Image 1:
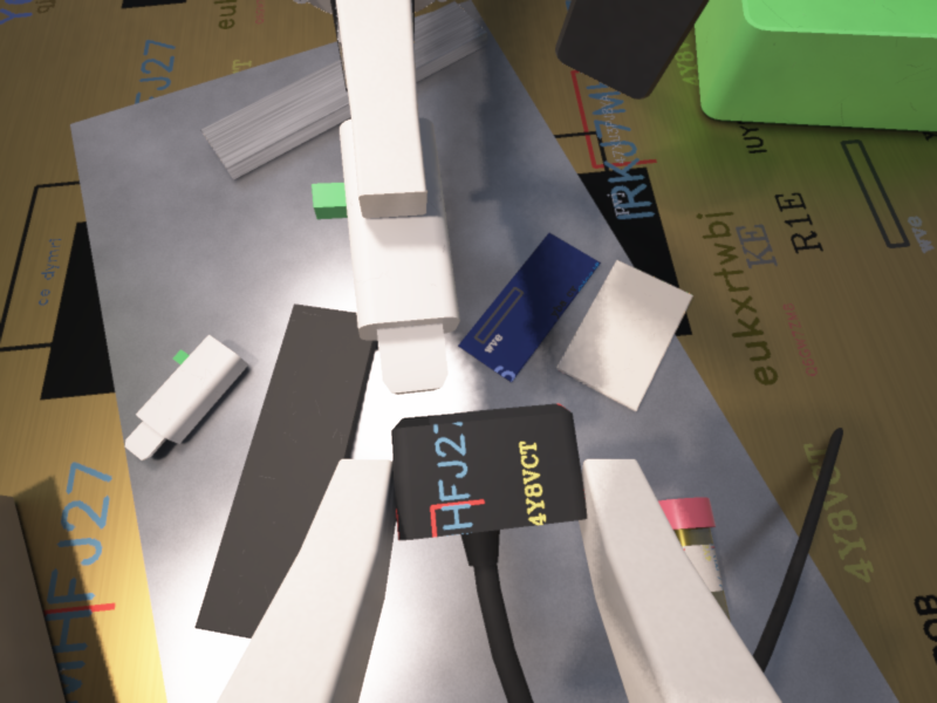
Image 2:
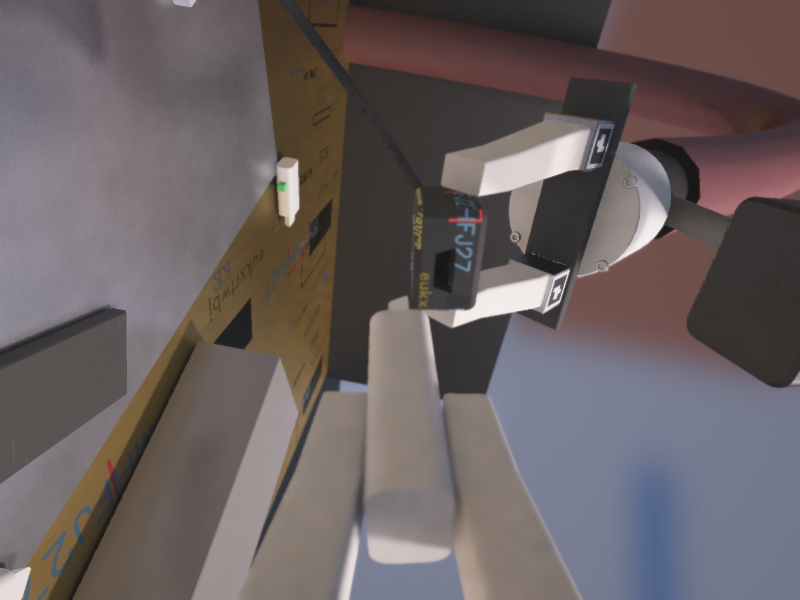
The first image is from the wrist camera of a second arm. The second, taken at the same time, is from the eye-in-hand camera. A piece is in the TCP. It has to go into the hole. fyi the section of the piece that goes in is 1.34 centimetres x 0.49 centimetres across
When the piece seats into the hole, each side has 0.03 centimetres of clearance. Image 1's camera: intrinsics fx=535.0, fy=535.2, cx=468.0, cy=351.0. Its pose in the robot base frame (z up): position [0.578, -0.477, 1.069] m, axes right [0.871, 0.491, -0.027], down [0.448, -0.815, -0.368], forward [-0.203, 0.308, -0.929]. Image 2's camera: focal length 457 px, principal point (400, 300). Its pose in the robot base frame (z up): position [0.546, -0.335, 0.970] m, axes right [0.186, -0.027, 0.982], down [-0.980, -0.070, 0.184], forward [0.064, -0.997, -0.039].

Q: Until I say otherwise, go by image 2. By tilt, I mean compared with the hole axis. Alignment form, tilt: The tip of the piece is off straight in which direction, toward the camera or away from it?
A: The tip is off straight by 2° toward the camera.

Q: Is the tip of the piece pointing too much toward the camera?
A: Yes

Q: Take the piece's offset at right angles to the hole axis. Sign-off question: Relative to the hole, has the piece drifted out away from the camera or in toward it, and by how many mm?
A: Out away from the camera, 7.1 mm

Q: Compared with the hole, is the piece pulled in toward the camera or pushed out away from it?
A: Pushed out

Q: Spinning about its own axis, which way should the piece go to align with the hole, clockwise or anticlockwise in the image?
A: It should go clockwise.

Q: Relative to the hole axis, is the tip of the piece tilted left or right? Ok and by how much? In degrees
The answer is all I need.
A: left, 1°
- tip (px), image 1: (416, 391)
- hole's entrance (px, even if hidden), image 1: (468, 417)
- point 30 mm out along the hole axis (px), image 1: (452, 263)
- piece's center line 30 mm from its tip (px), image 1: (400, 254)
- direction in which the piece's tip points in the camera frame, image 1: [0.13, 0.97, -0.21]
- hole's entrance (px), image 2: (444, 271)
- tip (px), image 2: (398, 313)
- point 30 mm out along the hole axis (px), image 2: (456, 338)
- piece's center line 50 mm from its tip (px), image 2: (407, 482)
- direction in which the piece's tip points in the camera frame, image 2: [-0.03, -0.56, 0.83]
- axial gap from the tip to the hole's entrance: 7.6 mm
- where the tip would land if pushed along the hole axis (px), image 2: (398, 297)
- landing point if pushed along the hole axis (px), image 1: (419, 429)

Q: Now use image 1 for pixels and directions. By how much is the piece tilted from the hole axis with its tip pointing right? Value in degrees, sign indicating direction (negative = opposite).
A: 2

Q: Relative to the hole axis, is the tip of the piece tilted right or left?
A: right
